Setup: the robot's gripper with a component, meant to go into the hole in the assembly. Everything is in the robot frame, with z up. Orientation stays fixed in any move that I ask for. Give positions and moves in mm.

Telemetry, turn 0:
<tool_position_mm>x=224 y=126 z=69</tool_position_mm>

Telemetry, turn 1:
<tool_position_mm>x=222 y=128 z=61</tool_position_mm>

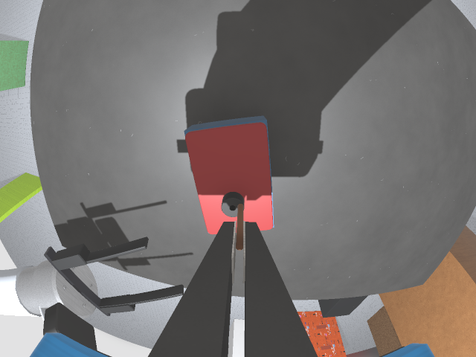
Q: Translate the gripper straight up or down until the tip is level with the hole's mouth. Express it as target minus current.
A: x=0 y=0 z=0

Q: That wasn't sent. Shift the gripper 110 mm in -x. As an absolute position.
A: x=112 y=128 z=61

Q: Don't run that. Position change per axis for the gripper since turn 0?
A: x=-2 y=2 z=-8
